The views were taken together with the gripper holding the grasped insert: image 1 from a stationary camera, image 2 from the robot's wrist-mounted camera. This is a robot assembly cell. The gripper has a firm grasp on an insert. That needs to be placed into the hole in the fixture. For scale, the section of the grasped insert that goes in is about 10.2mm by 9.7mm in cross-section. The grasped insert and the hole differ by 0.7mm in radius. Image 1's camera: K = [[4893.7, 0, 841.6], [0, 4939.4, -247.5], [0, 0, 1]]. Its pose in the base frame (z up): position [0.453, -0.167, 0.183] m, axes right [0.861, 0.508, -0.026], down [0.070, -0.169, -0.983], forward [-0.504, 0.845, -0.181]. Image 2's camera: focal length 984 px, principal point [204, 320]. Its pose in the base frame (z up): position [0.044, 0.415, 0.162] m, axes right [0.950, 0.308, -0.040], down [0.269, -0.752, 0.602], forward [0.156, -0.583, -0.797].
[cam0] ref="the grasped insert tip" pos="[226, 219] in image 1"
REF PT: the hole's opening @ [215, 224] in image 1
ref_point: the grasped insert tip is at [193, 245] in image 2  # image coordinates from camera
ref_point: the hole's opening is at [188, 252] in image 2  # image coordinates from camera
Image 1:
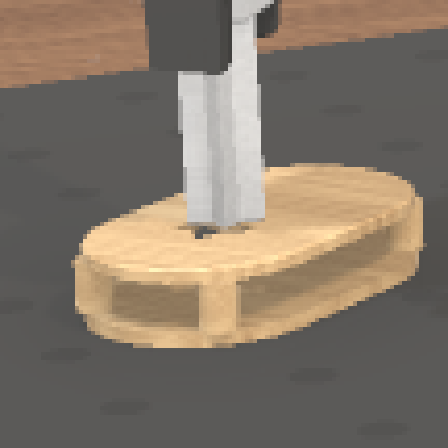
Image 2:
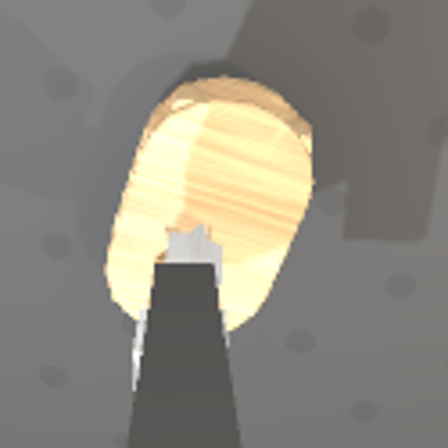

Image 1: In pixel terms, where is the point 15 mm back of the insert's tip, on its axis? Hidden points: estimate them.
[220, 107]

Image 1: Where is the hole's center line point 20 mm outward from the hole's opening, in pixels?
[207, 73]

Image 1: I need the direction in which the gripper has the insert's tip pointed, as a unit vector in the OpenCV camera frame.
[0.03, 0.98, 0.19]

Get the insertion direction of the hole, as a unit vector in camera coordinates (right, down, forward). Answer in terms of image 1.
[0.03, 0.98, 0.18]

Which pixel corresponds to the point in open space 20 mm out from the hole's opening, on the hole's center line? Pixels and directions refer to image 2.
[182, 317]

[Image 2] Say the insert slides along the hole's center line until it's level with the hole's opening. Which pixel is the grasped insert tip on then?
[194, 244]

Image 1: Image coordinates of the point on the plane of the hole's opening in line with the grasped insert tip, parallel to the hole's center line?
[227, 221]

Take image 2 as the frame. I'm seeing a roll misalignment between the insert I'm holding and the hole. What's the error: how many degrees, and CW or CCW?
17.9° CCW

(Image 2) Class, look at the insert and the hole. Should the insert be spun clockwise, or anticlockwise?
clockwise

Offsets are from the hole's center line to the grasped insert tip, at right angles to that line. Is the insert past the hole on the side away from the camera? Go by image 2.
No

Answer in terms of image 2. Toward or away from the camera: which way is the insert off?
Toward the camera
